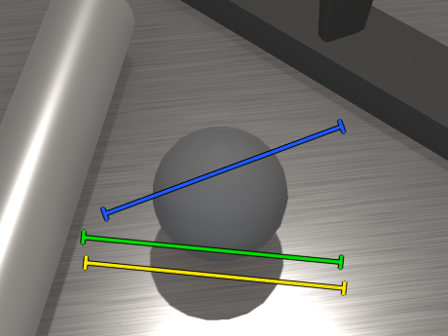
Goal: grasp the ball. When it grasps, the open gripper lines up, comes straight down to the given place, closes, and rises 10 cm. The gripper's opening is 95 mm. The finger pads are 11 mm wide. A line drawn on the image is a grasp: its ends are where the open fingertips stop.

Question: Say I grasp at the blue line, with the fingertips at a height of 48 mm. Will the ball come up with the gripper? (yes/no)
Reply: no
